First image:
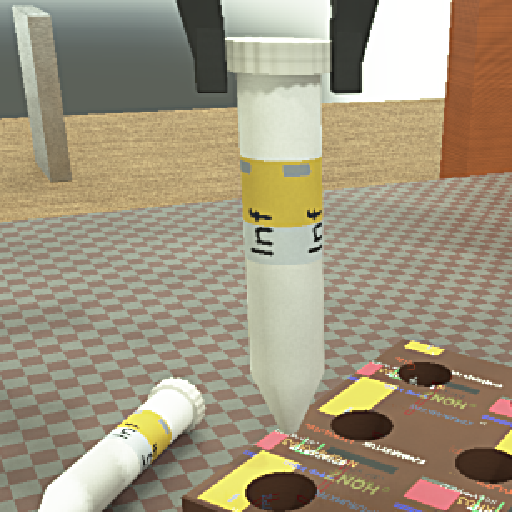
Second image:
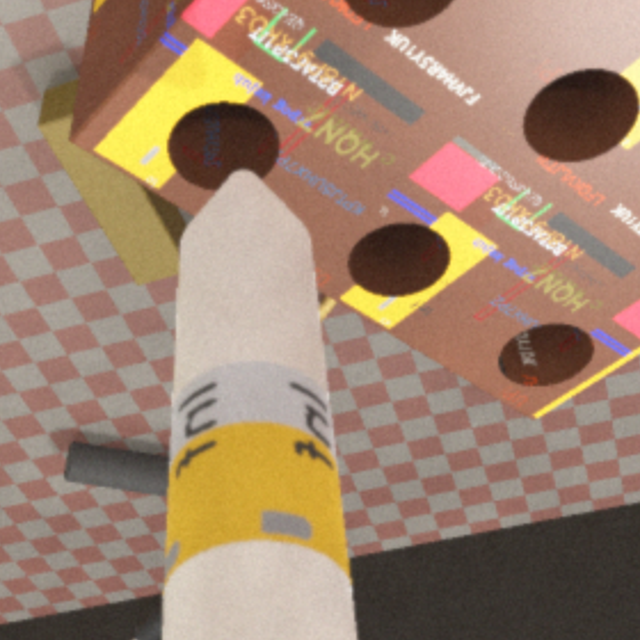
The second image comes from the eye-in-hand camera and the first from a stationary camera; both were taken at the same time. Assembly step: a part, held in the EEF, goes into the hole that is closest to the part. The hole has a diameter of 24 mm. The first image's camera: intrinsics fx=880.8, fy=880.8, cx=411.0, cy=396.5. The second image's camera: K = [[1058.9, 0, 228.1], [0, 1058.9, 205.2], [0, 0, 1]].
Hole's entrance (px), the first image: [281, 490]
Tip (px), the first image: [289, 429]
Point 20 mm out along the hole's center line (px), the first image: [279, 439]
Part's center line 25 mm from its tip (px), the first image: [287, 360]
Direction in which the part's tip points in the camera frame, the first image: [-0.03, 0.91, 0.41]
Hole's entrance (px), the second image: [223, 147]
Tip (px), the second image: [243, 182]
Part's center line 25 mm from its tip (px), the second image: [246, 266]
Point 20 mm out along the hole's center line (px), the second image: [224, 209]
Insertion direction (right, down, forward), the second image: [-0.01, -0.65, 0.76]
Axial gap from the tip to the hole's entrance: 19.7 mm
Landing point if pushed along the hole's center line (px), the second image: [240, 122]
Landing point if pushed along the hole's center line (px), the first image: [290, 479]

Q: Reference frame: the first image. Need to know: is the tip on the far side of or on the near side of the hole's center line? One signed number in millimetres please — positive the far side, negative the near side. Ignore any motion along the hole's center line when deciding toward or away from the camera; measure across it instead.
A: 6.7

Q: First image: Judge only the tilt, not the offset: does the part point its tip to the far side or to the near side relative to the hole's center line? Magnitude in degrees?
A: Near side, 4 degrees

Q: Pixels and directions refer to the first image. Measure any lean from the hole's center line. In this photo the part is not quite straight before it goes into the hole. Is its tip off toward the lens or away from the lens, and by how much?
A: Toward the lens, 4°

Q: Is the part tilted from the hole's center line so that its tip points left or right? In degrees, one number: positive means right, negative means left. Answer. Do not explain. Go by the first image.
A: 0

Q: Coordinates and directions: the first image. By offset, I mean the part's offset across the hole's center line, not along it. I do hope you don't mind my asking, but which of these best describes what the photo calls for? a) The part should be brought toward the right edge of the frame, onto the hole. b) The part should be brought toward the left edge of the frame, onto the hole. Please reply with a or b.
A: b

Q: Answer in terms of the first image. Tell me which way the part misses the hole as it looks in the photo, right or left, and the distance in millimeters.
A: Right, 3.2 millimeters

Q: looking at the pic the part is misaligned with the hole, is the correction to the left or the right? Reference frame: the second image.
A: to the left

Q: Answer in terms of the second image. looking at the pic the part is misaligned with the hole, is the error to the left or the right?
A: to the right
